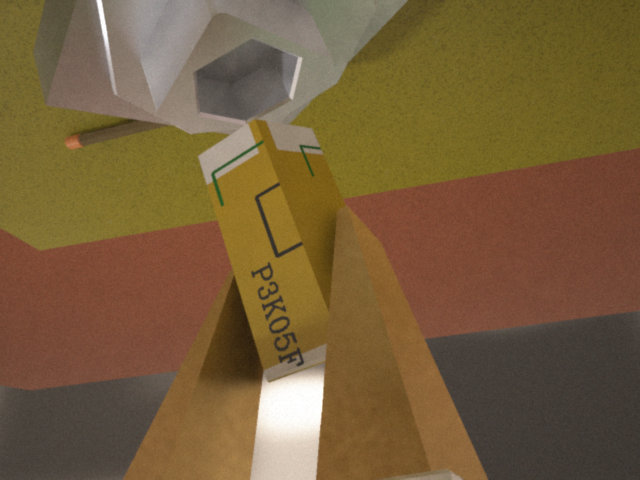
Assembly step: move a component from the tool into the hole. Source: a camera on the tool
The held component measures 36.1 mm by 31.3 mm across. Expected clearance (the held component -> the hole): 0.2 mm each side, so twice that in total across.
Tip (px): x=258, y=161
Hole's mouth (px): x=248, y=87
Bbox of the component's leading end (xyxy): [199, 120, 311, 192]
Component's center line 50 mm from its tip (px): x=319, y=326
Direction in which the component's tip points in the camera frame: [-0.35, -0.88, 0.33]
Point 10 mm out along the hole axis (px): x=259, y=113
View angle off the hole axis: 52 degrees
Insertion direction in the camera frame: [-0.37, -0.90, 0.24]
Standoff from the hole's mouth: 28 mm
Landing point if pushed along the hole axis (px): x=228, y=83
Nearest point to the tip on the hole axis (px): x=278, y=162
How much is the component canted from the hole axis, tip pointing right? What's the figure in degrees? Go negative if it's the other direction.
1
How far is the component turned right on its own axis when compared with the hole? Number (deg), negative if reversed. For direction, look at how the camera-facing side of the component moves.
-6
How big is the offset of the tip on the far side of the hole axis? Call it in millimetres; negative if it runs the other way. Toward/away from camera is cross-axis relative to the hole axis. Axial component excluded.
-5
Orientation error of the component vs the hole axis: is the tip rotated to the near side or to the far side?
Far side
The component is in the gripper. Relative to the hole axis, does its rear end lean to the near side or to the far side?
Near side
